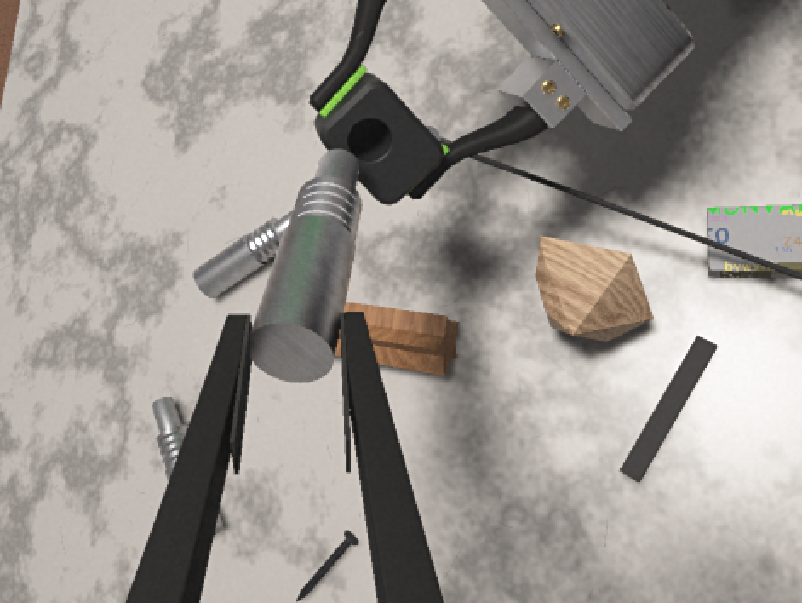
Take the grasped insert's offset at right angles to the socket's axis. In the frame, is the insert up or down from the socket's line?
It's down from the line in the frame.
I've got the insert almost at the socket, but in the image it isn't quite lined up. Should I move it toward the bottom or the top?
top
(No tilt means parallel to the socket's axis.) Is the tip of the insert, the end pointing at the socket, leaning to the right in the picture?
Yes
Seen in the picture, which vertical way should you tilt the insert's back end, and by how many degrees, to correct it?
Up, 19°
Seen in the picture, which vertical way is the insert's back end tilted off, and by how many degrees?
Down, 19°
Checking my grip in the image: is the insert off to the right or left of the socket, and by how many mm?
Left, 11.3 mm
